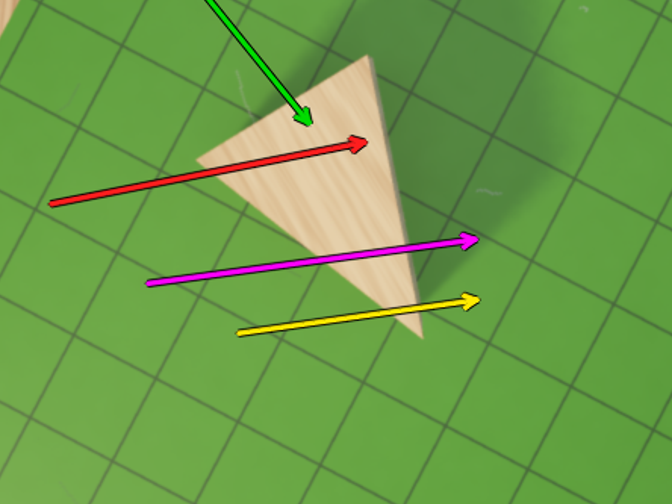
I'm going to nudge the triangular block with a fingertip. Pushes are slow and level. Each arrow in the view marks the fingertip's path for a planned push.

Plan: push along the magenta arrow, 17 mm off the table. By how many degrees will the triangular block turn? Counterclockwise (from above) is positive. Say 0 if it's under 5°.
38

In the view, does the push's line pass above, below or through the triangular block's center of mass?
Below it

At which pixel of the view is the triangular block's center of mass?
[334, 177]

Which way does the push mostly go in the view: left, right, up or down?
right

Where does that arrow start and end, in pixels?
From [148, 283] to [475, 239]
